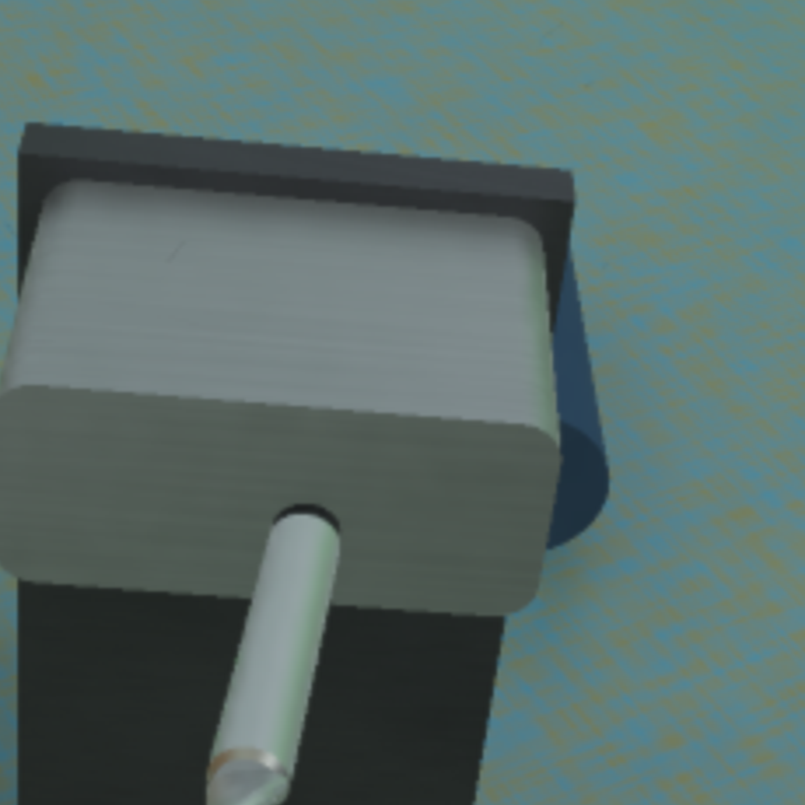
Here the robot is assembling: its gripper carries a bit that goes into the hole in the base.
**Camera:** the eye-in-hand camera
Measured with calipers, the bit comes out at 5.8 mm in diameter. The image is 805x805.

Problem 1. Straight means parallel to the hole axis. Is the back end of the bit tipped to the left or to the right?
left
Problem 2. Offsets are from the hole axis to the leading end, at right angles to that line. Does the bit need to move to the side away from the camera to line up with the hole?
Yes
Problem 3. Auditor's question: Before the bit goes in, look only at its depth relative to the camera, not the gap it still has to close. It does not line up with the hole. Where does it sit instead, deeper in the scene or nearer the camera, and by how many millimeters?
Nearer the camera, 24.5 mm
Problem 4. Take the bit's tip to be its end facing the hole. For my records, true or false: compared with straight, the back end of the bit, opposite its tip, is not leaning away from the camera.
True
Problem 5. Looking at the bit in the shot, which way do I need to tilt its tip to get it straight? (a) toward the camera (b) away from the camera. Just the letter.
a
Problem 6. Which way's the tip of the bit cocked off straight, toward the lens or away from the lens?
Away
